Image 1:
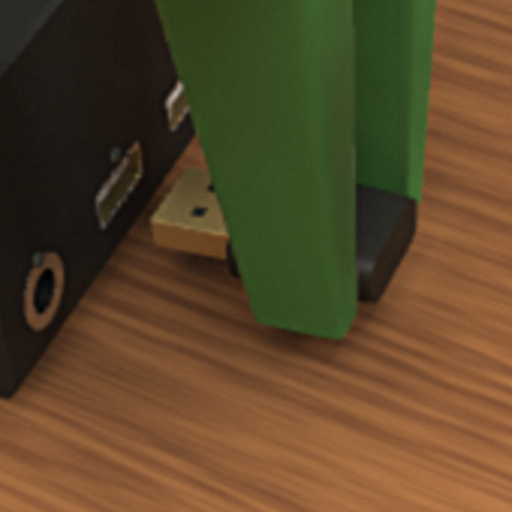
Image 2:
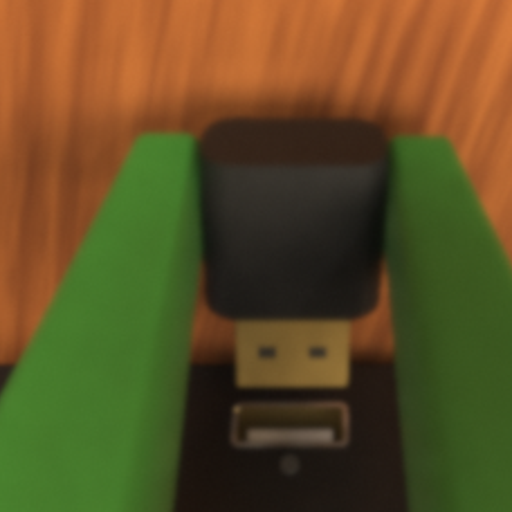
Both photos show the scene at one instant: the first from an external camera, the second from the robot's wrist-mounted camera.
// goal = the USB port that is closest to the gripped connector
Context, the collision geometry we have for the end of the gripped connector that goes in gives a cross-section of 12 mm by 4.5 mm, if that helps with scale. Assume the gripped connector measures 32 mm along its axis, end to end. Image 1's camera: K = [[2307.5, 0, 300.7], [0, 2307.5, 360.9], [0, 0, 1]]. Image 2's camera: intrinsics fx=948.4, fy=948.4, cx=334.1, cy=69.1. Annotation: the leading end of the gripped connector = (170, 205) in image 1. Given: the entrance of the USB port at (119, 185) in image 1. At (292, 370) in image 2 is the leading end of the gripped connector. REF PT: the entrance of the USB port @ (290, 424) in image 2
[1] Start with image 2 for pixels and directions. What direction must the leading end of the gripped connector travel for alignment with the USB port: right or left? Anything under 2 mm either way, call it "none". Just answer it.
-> none
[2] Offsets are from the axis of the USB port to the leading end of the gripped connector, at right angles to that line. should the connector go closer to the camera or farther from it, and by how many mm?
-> closer to the camera, 1.5 mm
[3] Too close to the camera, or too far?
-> Too far.
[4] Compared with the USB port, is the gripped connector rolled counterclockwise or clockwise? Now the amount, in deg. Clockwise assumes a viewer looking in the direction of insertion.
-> 0 degrees
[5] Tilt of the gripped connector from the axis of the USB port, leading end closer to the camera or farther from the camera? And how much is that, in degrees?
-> 0 degrees
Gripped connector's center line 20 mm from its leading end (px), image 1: (307, 232)
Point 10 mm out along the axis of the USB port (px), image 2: (290, 366)
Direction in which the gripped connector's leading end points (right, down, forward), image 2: [-0.03, 0.83, 0.55]
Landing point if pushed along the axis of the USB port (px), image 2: (292, 412)
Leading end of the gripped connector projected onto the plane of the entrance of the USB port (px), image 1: (120, 195)
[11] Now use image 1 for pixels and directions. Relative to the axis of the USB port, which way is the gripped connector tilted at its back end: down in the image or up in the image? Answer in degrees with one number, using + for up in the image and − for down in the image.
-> 0
